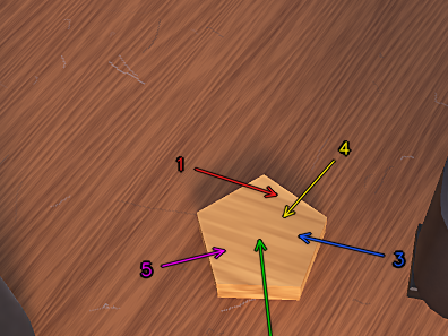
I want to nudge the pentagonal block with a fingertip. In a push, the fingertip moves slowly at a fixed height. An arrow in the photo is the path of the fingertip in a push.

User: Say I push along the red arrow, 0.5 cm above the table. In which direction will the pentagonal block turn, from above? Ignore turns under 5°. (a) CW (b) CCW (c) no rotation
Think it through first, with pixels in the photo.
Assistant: The push goes from (195, 169) to (275, 194).
In the photo, it goes mostly right.
The center of mass is at (261, 241).
The push's line passes above the center of mass.
Pushing right, above the center of mass, turns it clockwise.
Answer: a
